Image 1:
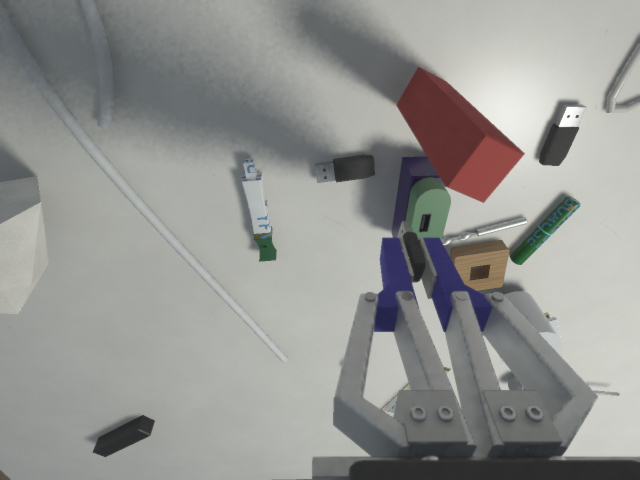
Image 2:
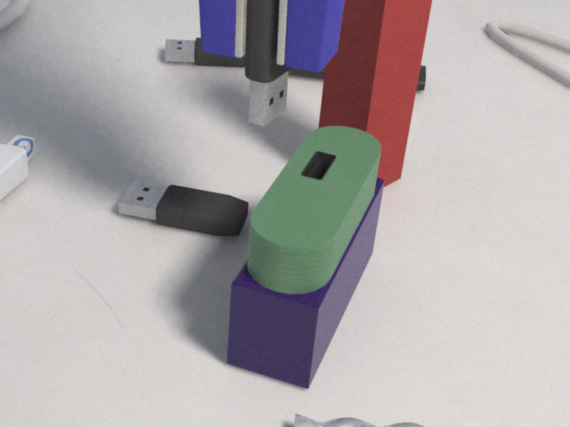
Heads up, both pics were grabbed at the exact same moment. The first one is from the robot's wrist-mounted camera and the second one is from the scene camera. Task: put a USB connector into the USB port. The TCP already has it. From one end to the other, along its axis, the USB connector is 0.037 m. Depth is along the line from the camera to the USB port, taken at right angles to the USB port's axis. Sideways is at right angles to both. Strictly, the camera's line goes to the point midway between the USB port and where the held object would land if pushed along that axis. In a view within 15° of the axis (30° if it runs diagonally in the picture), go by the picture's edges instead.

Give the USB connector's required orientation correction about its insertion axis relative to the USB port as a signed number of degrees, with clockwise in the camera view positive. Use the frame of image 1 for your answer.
-8°
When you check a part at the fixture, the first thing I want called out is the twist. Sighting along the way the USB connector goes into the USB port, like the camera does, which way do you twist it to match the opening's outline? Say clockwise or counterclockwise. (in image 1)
counterclockwise
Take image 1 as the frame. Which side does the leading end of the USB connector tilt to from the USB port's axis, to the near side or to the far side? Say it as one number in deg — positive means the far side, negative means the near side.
3
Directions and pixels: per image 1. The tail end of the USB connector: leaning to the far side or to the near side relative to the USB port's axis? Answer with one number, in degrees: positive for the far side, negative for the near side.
-3
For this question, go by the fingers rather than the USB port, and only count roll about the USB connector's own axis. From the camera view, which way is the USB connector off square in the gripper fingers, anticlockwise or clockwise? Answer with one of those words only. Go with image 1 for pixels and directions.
clockwise
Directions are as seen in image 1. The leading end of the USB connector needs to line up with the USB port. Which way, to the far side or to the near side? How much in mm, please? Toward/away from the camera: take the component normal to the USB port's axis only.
far side, 8.4 mm
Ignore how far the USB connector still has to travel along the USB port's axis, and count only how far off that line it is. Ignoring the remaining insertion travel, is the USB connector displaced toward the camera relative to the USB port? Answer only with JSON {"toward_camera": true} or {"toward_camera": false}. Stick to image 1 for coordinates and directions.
{"toward_camera": true}
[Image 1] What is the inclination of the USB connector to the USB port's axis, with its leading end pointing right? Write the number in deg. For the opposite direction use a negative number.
1
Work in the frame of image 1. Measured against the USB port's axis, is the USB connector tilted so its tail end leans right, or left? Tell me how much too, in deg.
left, 1°
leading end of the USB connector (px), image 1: (403, 230)
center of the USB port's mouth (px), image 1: (425, 223)
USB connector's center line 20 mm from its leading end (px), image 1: (410, 251)
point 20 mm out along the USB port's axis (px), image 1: (434, 244)
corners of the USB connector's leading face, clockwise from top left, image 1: (402, 220), (410, 221), (404, 239), (396, 238)
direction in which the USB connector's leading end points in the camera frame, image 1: [0.00, -0.58, 0.81]
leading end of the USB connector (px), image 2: (267, 116)
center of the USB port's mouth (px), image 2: (318, 165)
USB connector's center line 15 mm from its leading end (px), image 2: (269, 60)
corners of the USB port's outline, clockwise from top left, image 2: (317, 151), (335, 156), (320, 179), (301, 174)
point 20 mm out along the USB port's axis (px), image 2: (327, 93)
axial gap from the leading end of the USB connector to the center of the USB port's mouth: 9.1 mm
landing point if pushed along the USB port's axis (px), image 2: (265, 147)
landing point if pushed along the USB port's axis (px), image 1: (399, 220)
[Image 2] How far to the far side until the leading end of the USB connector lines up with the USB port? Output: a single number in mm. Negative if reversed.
-6.2
